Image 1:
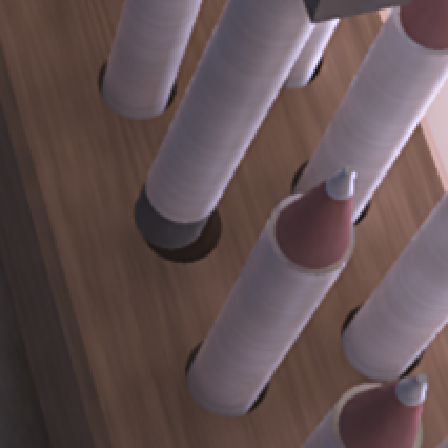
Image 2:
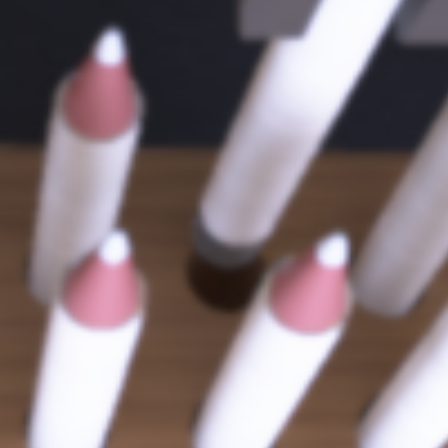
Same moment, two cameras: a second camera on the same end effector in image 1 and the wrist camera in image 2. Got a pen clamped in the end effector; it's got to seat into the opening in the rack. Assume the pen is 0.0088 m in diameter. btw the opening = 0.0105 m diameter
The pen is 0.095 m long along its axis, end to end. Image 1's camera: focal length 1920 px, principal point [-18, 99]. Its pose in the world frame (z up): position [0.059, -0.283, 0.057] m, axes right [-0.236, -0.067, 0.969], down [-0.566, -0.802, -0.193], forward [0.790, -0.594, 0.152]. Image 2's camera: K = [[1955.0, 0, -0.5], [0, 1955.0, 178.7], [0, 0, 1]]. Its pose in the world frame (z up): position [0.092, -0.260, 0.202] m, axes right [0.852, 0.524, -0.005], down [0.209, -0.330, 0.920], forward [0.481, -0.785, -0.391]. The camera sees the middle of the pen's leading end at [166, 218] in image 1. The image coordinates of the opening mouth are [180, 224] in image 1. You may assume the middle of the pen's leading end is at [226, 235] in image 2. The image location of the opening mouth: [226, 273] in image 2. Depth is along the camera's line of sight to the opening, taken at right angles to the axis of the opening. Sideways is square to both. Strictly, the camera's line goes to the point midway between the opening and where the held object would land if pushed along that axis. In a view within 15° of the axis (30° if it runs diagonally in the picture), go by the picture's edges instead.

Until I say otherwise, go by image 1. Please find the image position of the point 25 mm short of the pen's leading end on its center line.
[209, 134]

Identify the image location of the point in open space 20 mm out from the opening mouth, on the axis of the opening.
[206, 163]

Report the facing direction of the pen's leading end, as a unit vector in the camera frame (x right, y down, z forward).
[-0.11, 0.44, 0.89]

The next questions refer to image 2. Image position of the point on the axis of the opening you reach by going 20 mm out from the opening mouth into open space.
[251, 214]

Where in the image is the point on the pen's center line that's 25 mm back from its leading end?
[260, 165]

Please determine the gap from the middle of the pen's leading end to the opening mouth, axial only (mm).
6

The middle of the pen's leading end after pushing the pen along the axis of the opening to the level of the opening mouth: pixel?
[219, 251]

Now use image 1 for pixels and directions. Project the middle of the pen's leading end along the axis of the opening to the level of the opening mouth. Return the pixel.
[160, 235]

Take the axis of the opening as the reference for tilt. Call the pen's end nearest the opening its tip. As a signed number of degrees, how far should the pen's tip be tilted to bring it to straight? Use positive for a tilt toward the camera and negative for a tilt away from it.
-2°

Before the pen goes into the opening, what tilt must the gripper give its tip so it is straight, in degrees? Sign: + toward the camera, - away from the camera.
-2°

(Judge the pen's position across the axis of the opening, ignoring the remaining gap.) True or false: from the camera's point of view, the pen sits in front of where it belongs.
True

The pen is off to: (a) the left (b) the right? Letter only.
a

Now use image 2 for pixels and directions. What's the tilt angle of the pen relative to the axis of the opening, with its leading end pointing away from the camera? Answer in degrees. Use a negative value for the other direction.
3

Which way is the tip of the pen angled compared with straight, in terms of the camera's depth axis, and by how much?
Away from the camera, 3°

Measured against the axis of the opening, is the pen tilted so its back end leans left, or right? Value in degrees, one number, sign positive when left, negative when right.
-2

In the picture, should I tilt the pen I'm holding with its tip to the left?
No
